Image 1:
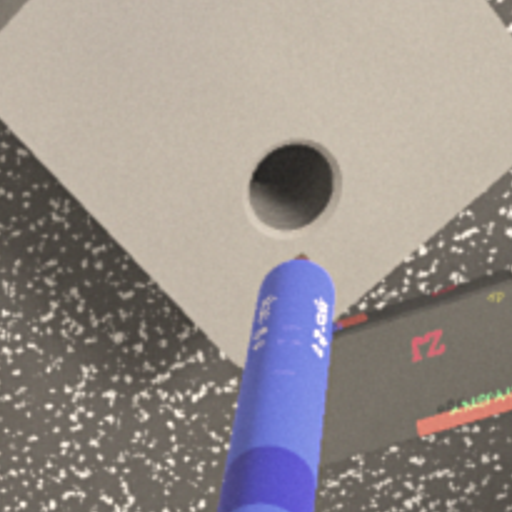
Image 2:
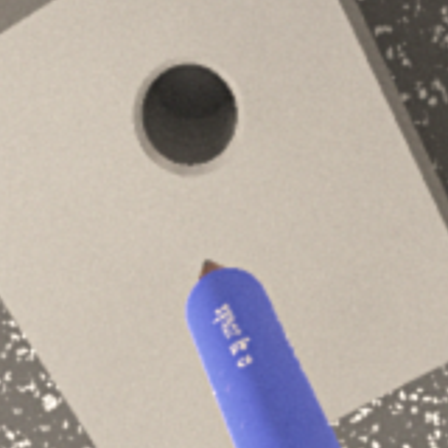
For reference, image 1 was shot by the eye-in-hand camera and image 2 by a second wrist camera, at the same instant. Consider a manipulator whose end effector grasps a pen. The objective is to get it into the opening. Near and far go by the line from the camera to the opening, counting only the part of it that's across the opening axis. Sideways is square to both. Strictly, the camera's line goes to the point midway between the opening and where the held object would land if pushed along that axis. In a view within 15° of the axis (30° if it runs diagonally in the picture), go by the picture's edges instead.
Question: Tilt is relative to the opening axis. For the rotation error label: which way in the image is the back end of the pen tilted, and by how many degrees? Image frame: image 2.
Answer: Right, 11.0°

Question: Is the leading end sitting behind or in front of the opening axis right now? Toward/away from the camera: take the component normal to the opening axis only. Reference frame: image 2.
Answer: behind

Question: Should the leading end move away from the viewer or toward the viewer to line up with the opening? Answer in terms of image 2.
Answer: toward

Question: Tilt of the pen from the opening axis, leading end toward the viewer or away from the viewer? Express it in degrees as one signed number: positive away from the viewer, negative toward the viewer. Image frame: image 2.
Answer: -1.2

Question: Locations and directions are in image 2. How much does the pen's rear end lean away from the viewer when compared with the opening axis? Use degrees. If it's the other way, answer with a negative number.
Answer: 1.2
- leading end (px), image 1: (302, 256)
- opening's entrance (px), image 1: (292, 190)
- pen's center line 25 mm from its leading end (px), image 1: (290, 337)
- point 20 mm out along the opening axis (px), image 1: (311, 239)
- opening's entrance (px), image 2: (189, 117)
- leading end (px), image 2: (207, 263)
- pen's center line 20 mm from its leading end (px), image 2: (238, 335)
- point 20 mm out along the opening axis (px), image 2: (185, 166)
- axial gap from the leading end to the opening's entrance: 38.0 mm
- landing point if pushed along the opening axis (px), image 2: (212, 160)
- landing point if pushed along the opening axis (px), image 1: (265, 160)
